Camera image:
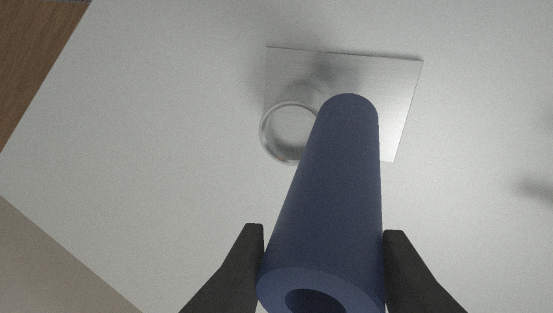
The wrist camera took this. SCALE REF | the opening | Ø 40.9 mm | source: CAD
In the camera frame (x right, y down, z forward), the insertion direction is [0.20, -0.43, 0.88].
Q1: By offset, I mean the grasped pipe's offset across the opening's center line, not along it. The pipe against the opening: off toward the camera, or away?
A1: toward the camera

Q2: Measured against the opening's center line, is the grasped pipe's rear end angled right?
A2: No

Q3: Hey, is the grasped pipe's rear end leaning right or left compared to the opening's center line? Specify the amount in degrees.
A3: Left, 4°

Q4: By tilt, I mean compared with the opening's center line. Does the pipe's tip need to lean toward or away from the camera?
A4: It needs to lean away from the camera.

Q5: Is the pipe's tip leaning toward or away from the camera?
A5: It's leaning toward the camera.
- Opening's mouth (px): (292,135)
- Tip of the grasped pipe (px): (346,121)
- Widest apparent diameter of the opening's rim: 59 px
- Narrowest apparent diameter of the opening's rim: 54 px
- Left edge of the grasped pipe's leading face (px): (317,115)
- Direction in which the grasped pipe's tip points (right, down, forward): [0.28, -0.54, 0.79]
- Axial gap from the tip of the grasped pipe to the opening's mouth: 10.9 mm
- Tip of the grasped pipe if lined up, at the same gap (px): (290,141)
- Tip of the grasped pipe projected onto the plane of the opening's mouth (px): (346,116)
